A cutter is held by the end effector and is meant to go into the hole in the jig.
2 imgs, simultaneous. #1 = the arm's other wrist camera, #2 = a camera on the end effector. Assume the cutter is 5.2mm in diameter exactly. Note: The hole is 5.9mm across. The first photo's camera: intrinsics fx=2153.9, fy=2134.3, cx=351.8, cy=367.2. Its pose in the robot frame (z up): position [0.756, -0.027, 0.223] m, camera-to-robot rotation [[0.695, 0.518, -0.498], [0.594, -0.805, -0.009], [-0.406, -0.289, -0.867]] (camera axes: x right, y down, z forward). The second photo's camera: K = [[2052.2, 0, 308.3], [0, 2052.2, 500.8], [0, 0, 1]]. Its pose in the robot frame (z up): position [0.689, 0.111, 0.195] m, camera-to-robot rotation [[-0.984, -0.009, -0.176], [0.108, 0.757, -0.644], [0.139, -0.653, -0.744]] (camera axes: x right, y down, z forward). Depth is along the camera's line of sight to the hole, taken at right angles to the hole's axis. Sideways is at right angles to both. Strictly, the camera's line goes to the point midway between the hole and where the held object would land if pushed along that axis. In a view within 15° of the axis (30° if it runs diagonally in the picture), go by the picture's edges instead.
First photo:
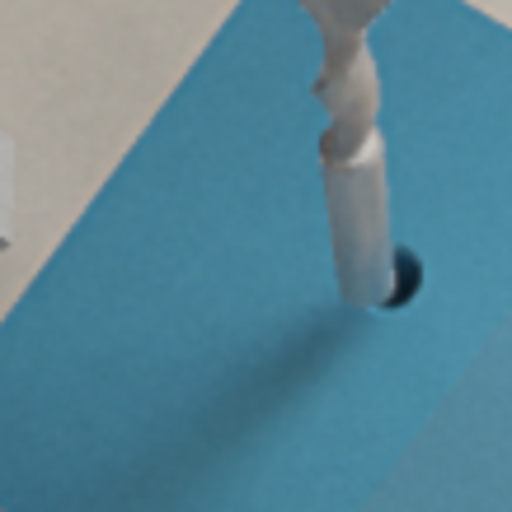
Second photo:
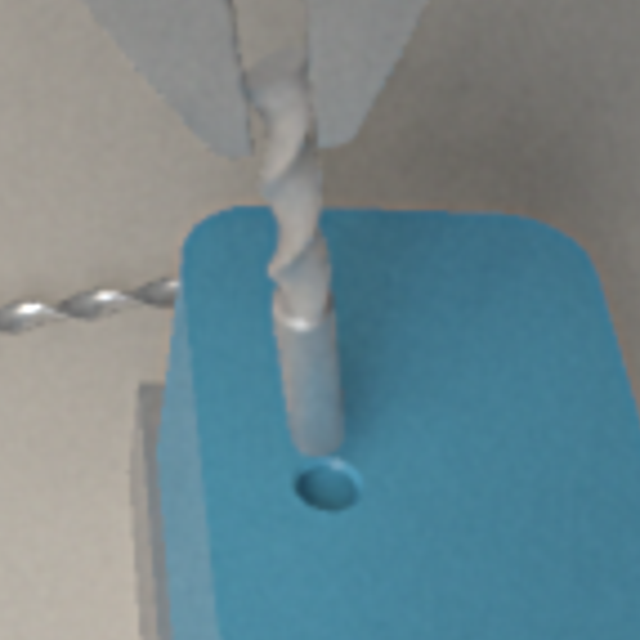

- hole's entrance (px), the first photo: [388, 279]
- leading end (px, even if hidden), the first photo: [366, 285]
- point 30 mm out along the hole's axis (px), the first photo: [246, 162]
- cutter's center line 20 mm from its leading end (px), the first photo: [355, 184]
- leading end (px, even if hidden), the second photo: [318, 434]
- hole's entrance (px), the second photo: [328, 484]
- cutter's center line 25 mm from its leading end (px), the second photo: [303, 311]
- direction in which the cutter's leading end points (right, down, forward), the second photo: [0.05, 0.39, 0.92]
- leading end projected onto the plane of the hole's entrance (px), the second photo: [310, 469]
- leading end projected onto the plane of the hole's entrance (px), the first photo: [388, 302]
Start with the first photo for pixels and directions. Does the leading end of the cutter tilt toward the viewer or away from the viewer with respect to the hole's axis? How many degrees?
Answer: away, 12°
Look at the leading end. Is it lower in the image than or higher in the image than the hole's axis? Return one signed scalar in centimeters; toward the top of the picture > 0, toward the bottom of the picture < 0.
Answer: -0.18
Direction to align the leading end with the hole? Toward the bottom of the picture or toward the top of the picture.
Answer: up
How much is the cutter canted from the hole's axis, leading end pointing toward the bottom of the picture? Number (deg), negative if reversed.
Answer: +18
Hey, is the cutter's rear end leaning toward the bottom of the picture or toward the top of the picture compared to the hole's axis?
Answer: up
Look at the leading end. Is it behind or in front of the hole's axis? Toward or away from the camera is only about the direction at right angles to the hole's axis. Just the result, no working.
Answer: in front
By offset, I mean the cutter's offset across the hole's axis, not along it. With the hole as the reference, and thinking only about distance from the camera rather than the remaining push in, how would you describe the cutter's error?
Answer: Closer to the camera than the target
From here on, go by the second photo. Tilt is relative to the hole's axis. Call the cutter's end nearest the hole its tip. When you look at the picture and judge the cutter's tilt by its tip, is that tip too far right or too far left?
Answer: The tip is too far right.
